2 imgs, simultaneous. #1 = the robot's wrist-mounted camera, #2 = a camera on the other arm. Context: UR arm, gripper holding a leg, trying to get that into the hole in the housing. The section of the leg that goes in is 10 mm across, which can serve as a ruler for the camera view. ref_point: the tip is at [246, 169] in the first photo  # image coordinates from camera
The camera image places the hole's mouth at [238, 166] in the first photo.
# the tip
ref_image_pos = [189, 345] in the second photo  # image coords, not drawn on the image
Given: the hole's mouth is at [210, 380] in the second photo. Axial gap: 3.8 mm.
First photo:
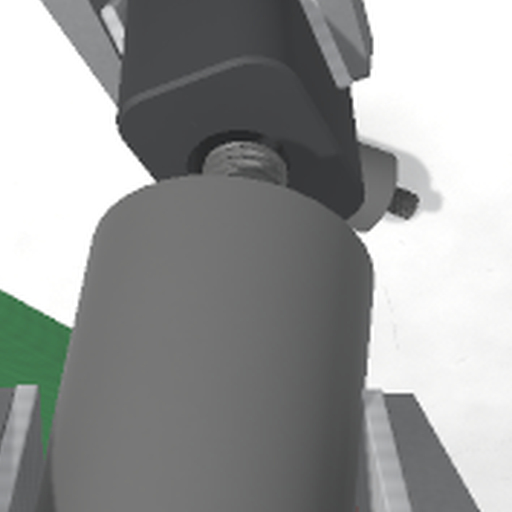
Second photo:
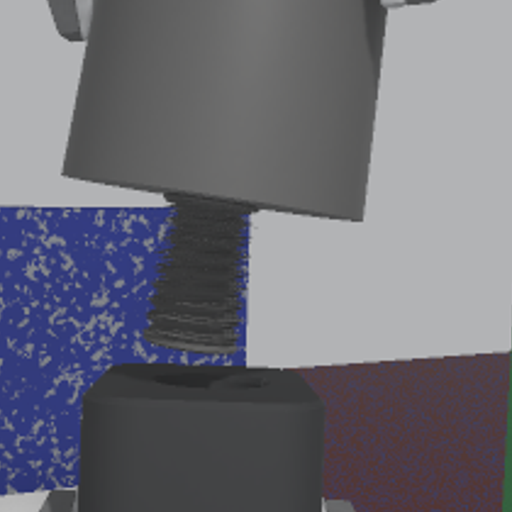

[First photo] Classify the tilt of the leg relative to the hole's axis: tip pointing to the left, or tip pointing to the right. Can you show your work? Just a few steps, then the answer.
Tip at [246, 169]
30 mm back along its center line: [211, 399]
If it were straight, that would be at [252, 401]
The difference has a component of 41.3 px to the left
At about 10.53 px/mm, that's 41.3 / 10.53 = 3.9 mm
Its rear end leans asin(3.9 / 30) = 7° that way, so its tip points to the right
=> Right
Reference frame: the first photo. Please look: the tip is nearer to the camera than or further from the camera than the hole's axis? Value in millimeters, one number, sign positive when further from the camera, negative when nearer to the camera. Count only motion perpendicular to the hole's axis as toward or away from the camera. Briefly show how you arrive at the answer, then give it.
The first photo: tip at [246, 169], hole at [238, 166]
The second photo: tip at [189, 345], hole at [210, 380]
Let g be the gap along the axis, d the offset away from the first photo's camera, and s the offset to the right in the first photo
s ≈ 0.9 mm
In the first photo it looks 0.3 mm out along the axis: 0.73 g + 0.68 d = 0.3
In the second photo it looks 3.4 mm out along the axis: 0.99 g + 0.11 d + 0.05 s = 3.4
Solving: g = 3.8 mm, d = -3.6 mm
=> -3.6
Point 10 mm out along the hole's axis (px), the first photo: [239, 231]
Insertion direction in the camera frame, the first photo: [0.01, -0.70, 0.71]
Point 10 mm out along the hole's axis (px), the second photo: [214, 283]
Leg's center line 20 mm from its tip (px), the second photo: [220, 147]
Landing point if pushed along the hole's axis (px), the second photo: [188, 383]
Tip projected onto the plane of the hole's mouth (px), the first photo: [245, 145]
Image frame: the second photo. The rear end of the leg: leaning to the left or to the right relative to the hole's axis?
Right
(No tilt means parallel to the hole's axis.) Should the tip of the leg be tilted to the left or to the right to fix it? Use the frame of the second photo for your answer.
The tip should be tilted to the right.
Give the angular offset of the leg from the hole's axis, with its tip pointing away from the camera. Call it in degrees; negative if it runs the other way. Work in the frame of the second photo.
+3
